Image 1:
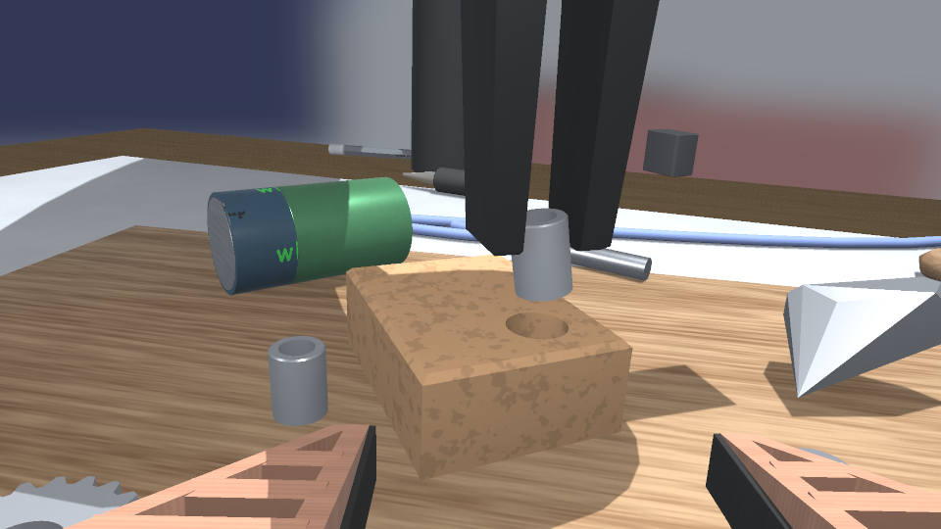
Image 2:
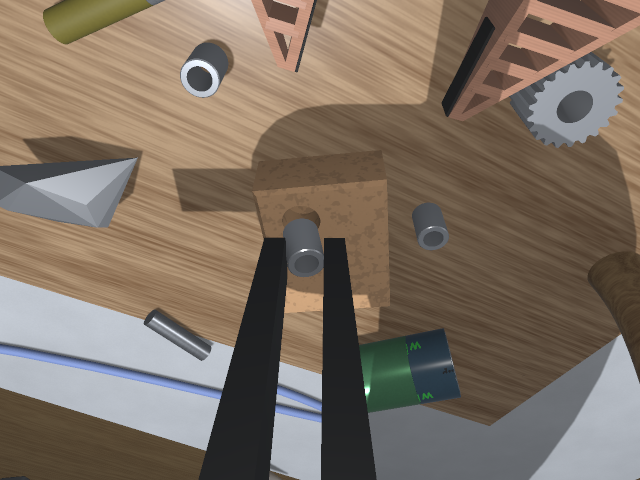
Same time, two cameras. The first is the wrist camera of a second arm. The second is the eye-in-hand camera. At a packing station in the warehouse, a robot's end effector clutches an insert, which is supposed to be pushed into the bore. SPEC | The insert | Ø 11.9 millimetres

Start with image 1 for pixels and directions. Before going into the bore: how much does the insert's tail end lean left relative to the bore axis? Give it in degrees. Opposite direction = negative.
9
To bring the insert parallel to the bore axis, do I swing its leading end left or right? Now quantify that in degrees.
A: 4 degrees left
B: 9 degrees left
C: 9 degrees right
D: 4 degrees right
B
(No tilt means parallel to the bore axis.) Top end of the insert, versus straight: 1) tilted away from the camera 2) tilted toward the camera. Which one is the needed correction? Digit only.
1
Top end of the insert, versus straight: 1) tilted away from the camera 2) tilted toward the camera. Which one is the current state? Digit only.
2
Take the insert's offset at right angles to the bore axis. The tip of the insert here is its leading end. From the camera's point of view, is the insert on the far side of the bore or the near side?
The near side
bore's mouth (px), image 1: (536, 325)
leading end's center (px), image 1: (543, 288)
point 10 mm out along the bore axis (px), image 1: (540, 282)
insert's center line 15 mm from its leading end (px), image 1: (537, 220)
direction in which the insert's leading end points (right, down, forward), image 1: [0.12, 0.92, 0.36]
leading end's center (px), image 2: (300, 232)
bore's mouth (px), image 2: (301, 221)
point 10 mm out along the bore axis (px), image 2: (299, 239)
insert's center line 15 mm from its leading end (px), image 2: (306, 262)
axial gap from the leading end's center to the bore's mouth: 9 mm
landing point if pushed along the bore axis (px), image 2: (301, 216)
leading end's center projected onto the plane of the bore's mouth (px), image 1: (540, 329)
